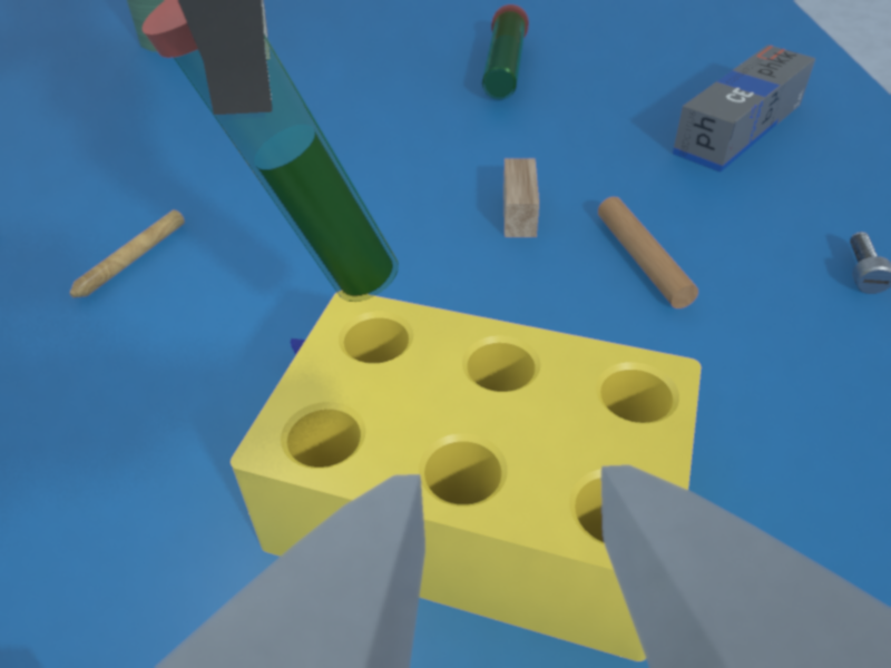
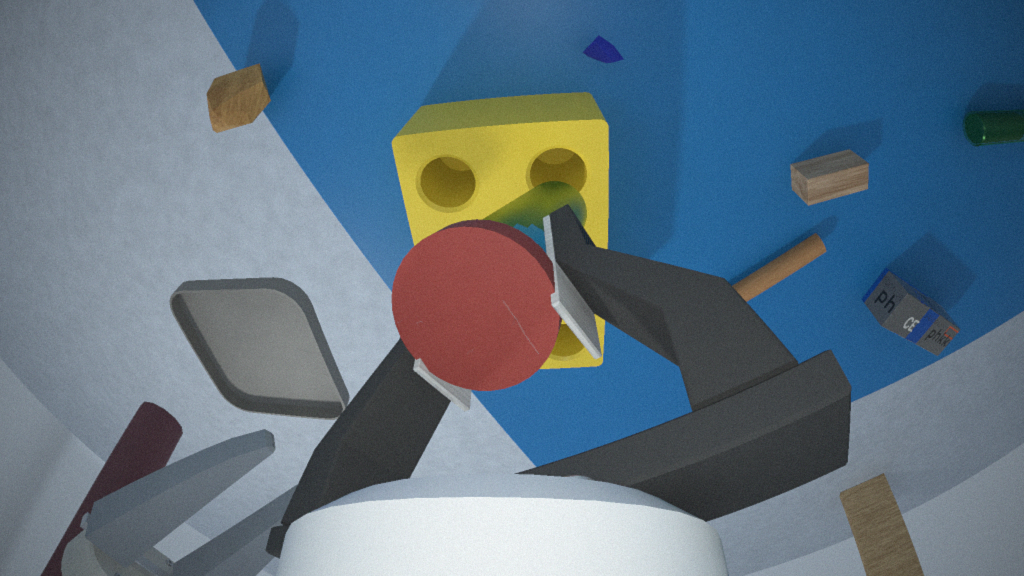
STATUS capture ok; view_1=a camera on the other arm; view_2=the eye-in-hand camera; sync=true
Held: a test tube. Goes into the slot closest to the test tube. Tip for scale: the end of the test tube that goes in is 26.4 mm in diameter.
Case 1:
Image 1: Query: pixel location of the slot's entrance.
(376, 336)
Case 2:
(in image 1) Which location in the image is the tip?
(368, 277)
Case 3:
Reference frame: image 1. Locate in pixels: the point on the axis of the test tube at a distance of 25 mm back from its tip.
(338, 230)
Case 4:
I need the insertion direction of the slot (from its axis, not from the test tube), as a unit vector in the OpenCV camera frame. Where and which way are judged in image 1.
[0.03, 0.72, 0.70]
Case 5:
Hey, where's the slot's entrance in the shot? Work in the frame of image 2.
(558, 176)
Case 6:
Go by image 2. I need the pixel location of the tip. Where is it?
(555, 212)
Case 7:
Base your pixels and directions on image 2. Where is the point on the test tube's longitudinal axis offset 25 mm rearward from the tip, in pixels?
(546, 223)
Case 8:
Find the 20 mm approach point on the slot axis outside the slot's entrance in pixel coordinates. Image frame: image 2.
(561, 194)
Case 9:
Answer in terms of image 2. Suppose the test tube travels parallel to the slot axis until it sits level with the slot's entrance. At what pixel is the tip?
(552, 179)
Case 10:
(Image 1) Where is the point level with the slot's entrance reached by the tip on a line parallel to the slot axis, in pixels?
(375, 342)
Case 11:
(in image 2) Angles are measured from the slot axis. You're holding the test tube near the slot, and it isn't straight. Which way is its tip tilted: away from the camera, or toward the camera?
away
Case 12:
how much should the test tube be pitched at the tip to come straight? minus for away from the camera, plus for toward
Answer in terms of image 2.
+19°
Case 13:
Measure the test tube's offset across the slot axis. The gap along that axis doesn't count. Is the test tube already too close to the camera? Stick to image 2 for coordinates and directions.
No
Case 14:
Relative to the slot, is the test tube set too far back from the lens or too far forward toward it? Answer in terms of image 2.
Too far back from the lens, 1.0 mm.
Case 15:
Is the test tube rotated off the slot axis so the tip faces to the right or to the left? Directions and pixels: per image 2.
right
